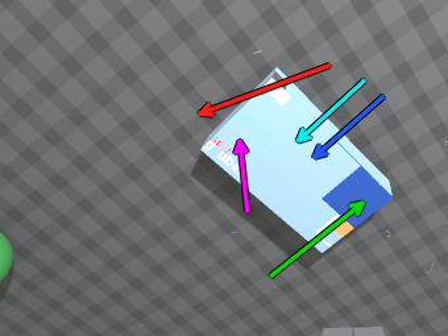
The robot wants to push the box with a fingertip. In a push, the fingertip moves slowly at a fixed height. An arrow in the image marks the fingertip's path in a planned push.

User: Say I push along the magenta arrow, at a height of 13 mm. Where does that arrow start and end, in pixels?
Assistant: From (247, 211) to (239, 141)

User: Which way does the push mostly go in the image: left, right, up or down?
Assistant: up

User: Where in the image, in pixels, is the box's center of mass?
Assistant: (300, 166)

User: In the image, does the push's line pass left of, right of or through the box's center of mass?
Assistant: Left of it

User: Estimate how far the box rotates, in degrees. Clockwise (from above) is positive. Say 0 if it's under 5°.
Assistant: 23
